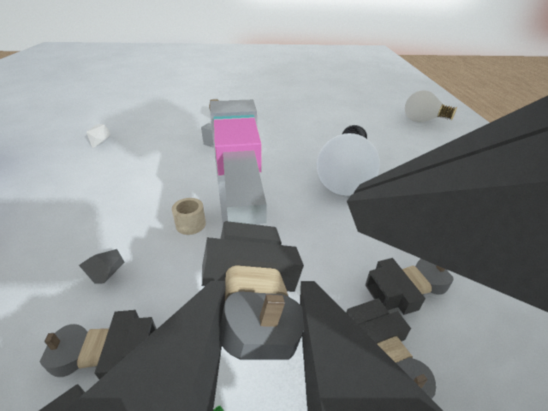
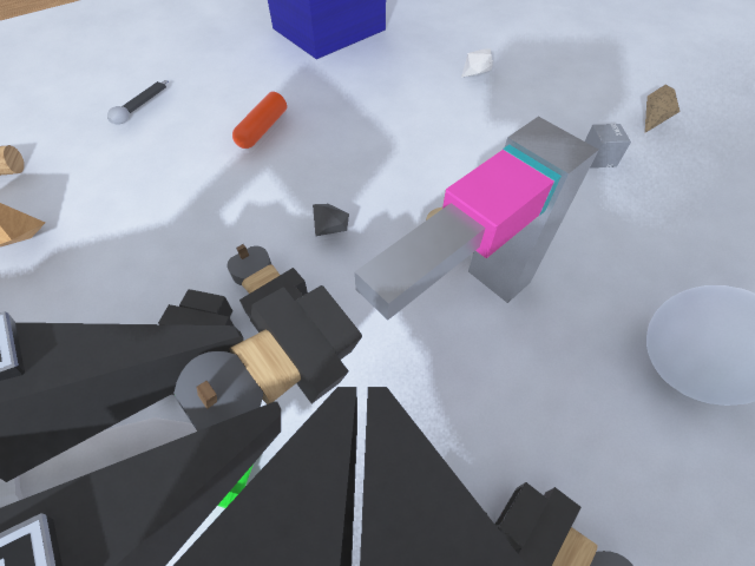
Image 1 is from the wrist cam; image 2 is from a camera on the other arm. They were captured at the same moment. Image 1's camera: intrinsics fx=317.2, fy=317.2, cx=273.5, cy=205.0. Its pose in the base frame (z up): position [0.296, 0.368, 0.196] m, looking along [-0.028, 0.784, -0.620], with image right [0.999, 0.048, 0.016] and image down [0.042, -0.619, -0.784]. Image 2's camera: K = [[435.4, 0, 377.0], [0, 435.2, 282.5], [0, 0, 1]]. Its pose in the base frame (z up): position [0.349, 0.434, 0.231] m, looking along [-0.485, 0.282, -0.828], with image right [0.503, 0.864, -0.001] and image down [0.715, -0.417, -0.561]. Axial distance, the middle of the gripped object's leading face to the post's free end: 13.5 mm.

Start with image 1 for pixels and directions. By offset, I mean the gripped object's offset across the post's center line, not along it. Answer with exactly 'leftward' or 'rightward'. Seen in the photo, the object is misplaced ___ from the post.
leftward
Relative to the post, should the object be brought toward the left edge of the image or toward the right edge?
It should be brought toward the right edge.
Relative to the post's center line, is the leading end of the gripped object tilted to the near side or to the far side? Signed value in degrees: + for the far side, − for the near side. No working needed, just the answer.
9.9
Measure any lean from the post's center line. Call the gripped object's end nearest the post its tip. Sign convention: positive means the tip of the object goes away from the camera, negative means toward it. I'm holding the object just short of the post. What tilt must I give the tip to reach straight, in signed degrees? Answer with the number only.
-9.9
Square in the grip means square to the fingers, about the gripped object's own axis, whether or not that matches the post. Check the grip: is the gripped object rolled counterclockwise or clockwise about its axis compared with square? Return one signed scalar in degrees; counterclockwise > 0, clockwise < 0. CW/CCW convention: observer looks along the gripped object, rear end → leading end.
-13.9
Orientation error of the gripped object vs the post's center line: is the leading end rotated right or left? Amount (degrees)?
Left, 1.6°
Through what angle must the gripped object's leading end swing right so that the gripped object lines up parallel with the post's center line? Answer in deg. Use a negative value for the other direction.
1.6
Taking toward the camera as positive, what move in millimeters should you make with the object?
0.9 mm
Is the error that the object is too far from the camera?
Yes
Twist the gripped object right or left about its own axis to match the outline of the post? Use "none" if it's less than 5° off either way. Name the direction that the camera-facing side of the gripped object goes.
Left
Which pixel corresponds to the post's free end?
[247, 215]
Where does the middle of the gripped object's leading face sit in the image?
[247, 240]
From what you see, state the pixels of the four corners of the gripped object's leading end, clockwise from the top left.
[223, 220], [277, 226], [268, 257], [217, 253]
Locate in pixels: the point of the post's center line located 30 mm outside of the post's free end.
[255, 270]
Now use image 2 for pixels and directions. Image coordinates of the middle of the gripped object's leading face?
[337, 319]
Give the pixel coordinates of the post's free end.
[371, 296]
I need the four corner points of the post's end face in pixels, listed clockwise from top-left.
[354, 271], [388, 303], [387, 320], [355, 289]
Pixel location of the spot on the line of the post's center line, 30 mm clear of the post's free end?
[297, 351]
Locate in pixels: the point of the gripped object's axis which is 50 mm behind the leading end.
[191, 414]
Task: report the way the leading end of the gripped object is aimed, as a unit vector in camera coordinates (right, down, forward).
[0.72, -0.46, 0.52]
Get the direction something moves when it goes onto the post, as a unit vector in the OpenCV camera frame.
[0.74, -0.55, 0.37]
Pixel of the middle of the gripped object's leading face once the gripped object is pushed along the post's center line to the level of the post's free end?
[368, 295]
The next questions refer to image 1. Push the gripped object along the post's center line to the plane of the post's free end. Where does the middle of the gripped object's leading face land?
[244, 217]
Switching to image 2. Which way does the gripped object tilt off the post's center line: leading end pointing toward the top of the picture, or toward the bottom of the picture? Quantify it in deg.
Down, 3.5°
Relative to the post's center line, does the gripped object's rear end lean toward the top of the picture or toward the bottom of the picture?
Up
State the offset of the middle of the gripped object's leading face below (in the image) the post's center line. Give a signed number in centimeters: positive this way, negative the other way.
-0.08
